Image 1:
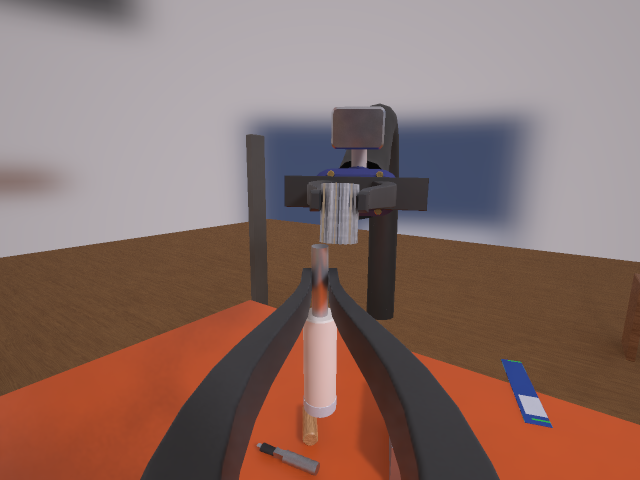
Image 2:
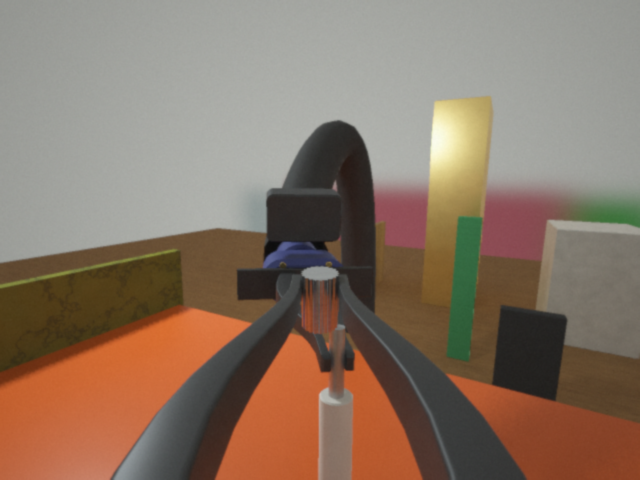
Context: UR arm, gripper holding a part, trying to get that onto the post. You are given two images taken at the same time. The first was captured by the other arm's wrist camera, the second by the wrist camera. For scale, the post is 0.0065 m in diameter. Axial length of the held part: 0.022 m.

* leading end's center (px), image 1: (338, 242)
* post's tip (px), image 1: (319, 246)
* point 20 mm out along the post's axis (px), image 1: (319, 193)
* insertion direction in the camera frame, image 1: [0.00, 0.96, 0.27]
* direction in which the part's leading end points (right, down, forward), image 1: [-0.03, 1.00, 0.08]
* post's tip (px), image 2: (337, 327)
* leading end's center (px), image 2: (319, 324)
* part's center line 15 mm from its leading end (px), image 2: (320, 289)
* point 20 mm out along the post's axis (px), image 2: (337, 278)
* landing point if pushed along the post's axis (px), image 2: (319, 327)
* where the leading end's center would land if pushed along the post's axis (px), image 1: (338, 246)

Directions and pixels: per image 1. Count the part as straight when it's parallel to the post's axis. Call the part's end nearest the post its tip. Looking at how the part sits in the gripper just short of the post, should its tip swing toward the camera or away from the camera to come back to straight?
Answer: Its tip should swing 11° away from the camera.

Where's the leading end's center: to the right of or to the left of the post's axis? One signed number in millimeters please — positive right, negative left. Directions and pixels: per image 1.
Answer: +7

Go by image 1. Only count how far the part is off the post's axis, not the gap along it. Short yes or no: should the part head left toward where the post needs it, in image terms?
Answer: Yes
